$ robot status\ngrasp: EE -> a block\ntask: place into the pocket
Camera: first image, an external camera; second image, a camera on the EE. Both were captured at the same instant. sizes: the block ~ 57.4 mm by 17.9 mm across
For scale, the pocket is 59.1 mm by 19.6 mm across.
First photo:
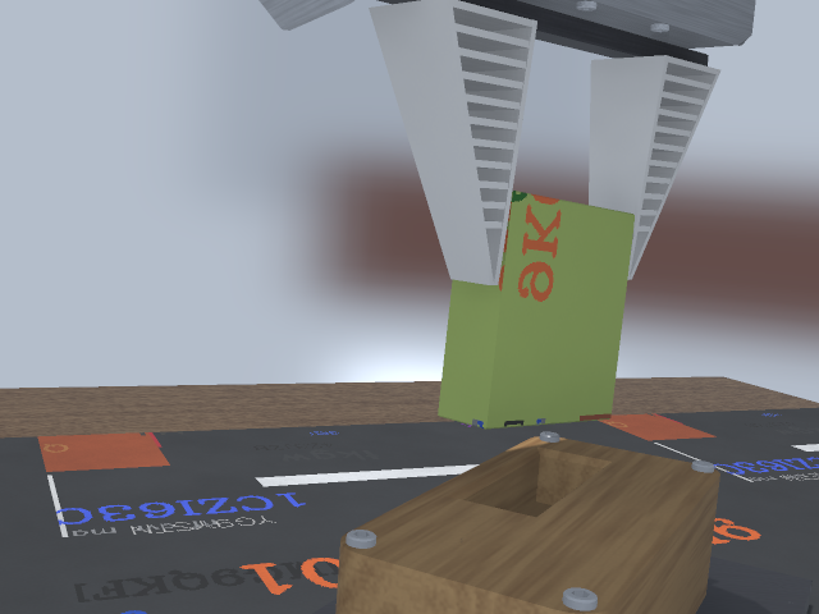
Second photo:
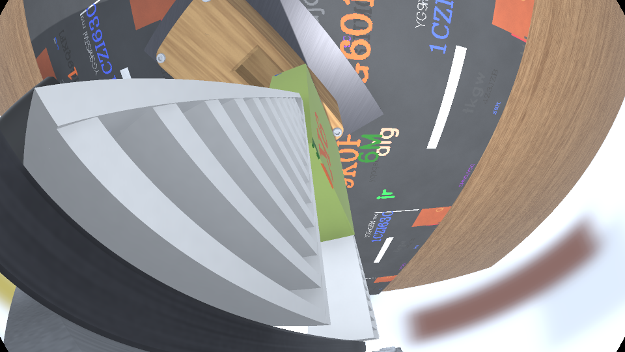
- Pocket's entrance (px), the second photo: [279, 95]
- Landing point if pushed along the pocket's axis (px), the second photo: [308, 104]
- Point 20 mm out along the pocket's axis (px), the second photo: [275, 111]
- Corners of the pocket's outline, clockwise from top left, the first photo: [457, 495], [540, 449], [603, 461], [531, 513]
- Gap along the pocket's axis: 12 mm
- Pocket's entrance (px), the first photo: [536, 477]
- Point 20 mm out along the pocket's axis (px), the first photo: [543, 405]
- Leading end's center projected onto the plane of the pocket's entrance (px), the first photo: [524, 458]
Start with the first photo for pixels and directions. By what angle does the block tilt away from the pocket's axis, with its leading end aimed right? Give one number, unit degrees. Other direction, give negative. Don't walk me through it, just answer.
-1.2
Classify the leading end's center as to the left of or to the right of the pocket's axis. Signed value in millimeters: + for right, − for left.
-4
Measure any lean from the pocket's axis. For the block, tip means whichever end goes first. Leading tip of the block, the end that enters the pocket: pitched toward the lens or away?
Toward the lens
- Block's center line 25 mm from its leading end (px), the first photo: [538, 332]
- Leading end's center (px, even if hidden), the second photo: [308, 113]
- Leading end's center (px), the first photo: [528, 418]
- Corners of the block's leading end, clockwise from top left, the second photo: [273, 76], [305, 64], [336, 144], [311, 152]
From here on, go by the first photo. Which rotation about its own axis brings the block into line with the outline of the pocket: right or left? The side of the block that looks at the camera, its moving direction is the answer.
Right
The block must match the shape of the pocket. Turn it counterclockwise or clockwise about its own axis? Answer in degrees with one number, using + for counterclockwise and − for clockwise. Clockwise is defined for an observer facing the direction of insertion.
18.1
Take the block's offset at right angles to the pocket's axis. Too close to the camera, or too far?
Too far.
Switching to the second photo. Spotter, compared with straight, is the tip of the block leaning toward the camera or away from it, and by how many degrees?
Toward the camera, 2.5°
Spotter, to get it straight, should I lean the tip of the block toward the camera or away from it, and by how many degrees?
Away from the camera, 2.5°
